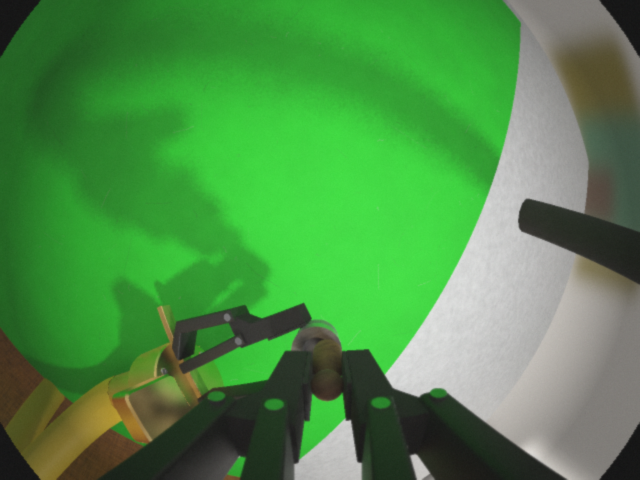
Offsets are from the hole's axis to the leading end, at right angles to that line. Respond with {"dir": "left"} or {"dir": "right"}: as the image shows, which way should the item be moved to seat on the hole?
{"dir": "left"}

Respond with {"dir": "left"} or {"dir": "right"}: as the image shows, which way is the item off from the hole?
{"dir": "right"}

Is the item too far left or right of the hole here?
right

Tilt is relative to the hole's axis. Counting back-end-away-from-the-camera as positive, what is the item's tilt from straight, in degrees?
8 degrees
